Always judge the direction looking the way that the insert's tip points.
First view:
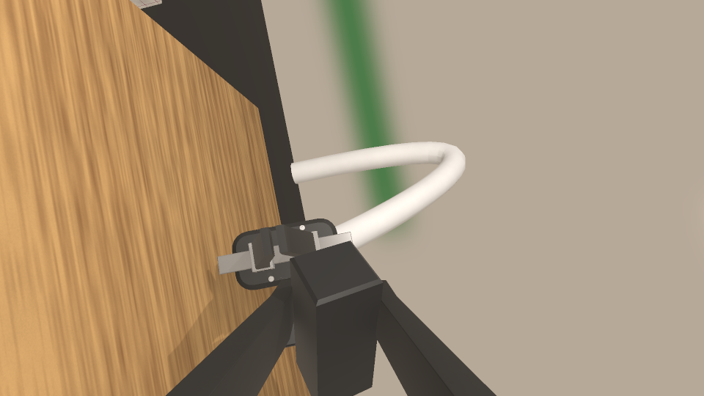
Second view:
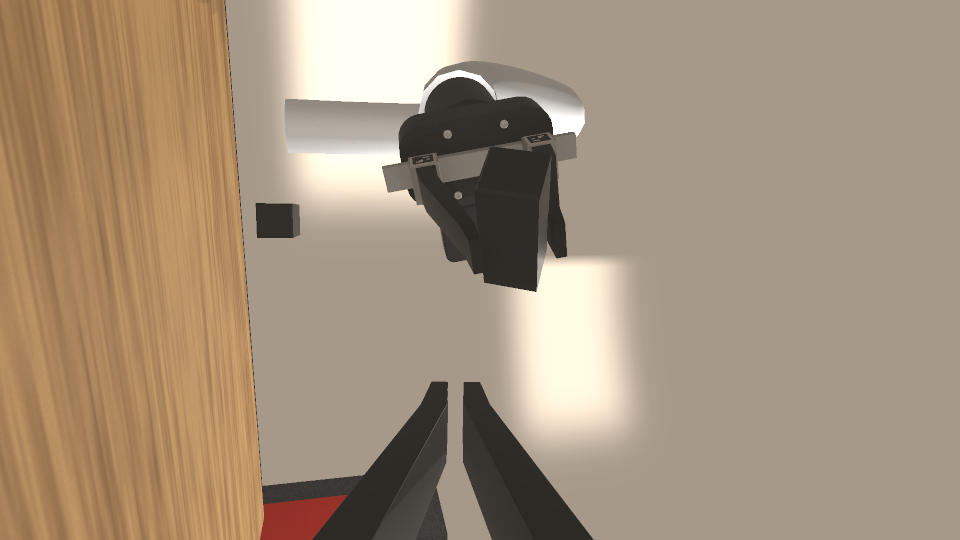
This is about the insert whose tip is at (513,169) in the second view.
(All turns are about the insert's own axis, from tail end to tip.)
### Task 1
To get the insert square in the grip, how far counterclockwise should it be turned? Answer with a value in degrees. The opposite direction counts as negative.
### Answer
-25

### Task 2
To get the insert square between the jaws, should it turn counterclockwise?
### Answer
no
